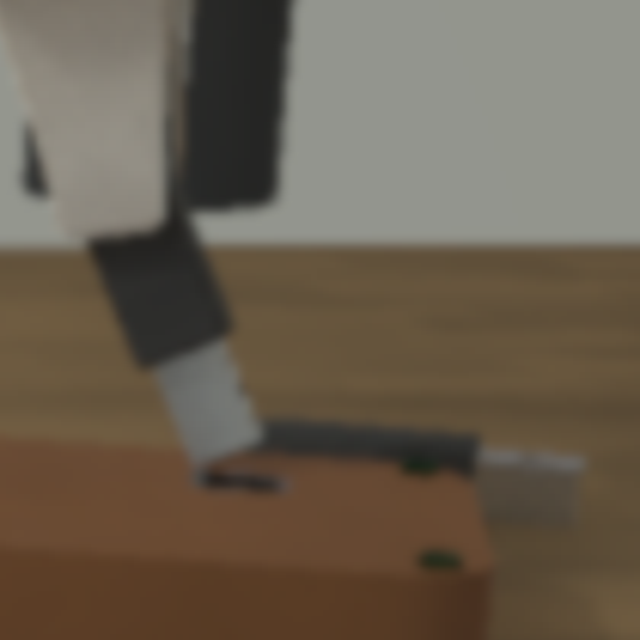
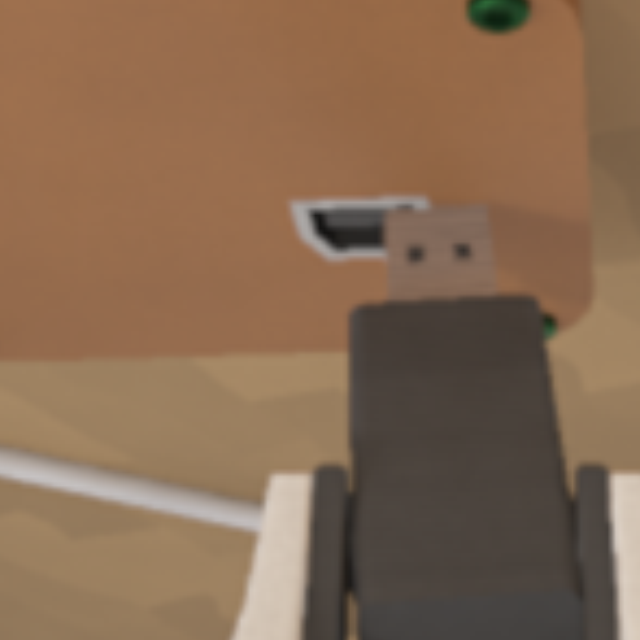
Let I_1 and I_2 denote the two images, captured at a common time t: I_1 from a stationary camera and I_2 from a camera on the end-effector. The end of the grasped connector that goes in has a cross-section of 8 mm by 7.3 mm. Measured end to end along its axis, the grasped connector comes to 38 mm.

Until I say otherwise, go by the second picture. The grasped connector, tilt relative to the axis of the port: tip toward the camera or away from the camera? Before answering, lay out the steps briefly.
If it were straight, the grasped connector would be seen about 65° from end-on
It's seen about 38° from end-on
Its rear end leans 65 - 38 = 27° toward the camera, so its tip points away from the camera
So: away

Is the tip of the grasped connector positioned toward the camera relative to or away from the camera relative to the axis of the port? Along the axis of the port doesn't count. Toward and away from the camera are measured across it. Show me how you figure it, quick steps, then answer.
The second picture: tip at (436, 243), port at (365, 228)
The first picture: tip at (229, 452), port at (241, 482)
Let g be the gap along the axis, d the offset away from the second picture's camera, and s the offset to the right in the second picture
s ≈ 5.7 mm
In the second picture it looks 1.0 mm out along the axis: 0.9 g + 0.43 d - 0.01 s = 1.0
In the first picture it looks -1.5 mm across the axis (right is positive): 1.0 d + 0.09 s = -1.5
Solving: g = 2.1 mm, d = -2.0 mm
So: toward

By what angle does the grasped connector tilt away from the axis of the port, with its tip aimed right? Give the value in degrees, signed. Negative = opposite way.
-3

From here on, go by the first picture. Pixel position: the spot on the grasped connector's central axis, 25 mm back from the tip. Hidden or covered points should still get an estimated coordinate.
(143, 239)

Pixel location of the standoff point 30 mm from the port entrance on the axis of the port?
(265, 205)

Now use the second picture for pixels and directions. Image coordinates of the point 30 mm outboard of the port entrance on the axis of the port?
(349, 638)

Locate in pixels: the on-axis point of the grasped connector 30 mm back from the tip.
(461, 552)

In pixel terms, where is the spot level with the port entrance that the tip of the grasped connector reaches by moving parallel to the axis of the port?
(436, 218)

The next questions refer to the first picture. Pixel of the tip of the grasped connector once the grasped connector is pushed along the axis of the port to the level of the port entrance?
(227, 471)
